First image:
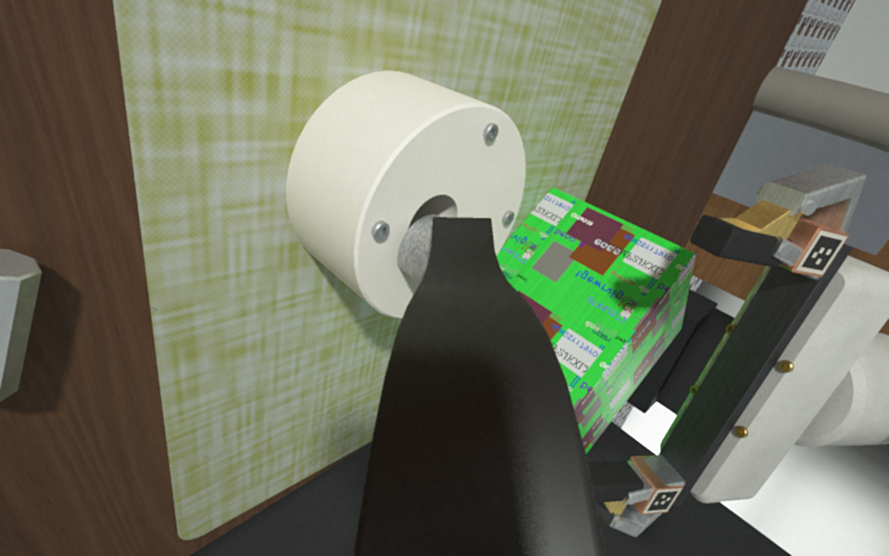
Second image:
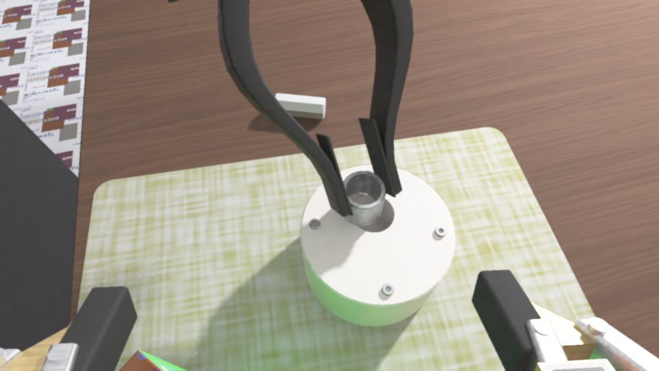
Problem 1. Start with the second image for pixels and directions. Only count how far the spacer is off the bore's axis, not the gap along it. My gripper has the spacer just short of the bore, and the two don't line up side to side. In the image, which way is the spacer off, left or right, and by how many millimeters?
Left, 7 mm

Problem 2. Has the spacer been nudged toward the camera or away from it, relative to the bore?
Away from it

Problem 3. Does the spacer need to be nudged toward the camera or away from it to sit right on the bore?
Toward it

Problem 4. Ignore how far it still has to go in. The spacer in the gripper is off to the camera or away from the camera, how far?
Away from the camera, 2 mm.
